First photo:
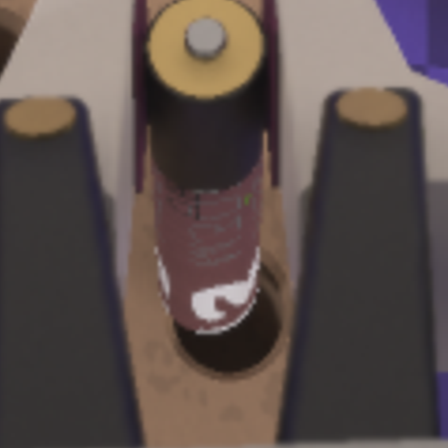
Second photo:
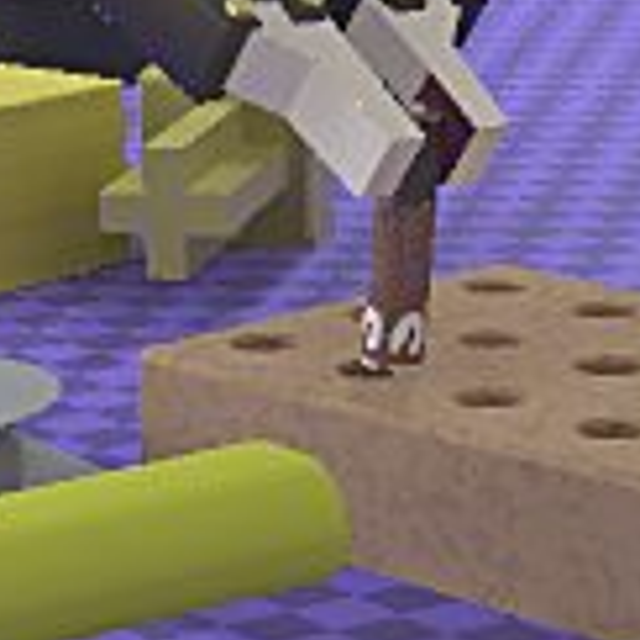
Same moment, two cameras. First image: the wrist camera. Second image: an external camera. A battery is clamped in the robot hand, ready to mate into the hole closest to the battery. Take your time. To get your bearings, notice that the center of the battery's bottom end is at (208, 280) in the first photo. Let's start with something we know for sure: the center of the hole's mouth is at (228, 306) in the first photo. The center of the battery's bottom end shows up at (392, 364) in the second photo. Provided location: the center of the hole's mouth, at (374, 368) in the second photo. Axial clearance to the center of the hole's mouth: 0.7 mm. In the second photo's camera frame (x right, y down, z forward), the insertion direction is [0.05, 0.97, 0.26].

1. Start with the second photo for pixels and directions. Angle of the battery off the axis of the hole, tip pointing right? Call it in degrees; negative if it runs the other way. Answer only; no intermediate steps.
-6
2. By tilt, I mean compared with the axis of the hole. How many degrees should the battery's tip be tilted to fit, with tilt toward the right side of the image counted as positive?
6°
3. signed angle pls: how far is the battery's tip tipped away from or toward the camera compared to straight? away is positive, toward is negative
+2°
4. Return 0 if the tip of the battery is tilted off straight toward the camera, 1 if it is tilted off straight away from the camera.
1
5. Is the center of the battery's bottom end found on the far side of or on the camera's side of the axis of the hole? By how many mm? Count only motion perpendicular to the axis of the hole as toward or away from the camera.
0 mm
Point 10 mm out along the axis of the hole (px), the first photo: (234, 272)
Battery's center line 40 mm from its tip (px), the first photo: (206, 70)
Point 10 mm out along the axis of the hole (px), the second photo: (373, 311)
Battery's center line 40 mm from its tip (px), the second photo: (411, 135)
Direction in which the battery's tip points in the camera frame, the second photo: [-0.05, 0.95, 0.31]
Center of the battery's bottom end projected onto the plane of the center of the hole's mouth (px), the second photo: (392, 368)
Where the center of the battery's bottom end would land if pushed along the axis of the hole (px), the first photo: (208, 283)
